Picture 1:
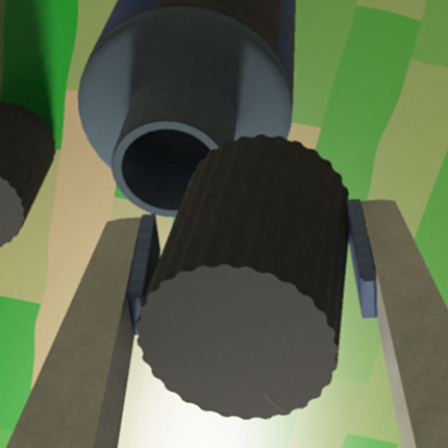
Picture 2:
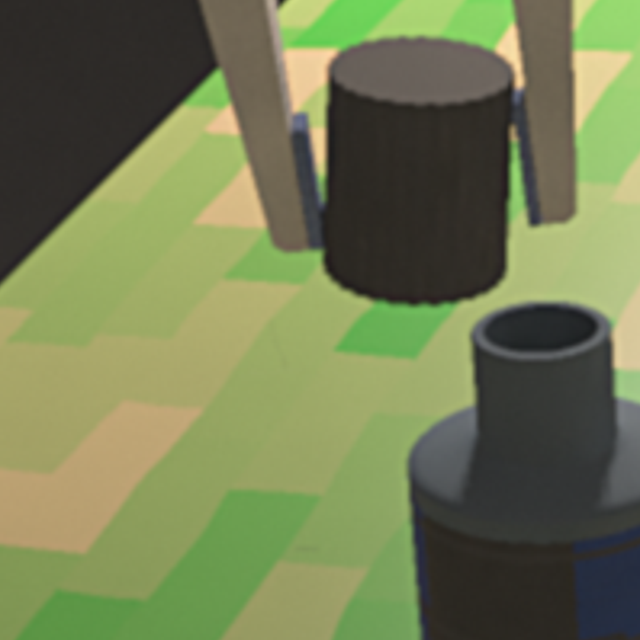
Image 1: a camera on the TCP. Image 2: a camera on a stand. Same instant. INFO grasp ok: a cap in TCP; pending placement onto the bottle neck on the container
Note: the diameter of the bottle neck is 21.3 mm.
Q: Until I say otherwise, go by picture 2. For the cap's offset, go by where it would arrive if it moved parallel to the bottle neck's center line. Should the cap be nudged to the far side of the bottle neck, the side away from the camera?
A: No

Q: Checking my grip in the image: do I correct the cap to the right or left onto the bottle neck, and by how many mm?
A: Right, 18.1 mm

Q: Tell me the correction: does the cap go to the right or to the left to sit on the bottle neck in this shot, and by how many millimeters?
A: To the right, 18.1 millimeters

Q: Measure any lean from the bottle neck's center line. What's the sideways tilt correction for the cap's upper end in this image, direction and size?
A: Left, 6°

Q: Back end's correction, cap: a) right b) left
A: b

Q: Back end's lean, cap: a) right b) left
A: a
